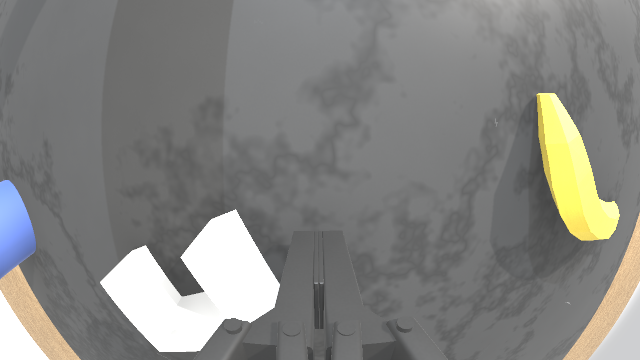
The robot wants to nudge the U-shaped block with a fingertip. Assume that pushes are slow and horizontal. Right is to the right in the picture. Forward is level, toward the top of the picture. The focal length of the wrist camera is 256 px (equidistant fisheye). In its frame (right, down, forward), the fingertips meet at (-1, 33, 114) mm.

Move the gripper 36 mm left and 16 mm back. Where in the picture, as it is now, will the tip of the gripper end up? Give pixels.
(246, 278)

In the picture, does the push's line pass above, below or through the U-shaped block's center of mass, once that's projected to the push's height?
Through it

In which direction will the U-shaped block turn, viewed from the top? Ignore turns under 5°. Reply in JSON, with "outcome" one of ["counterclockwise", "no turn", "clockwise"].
{"outcome": "no turn"}

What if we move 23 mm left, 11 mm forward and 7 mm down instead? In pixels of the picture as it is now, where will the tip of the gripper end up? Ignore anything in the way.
(267, 225)

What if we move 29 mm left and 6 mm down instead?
(258, 246)
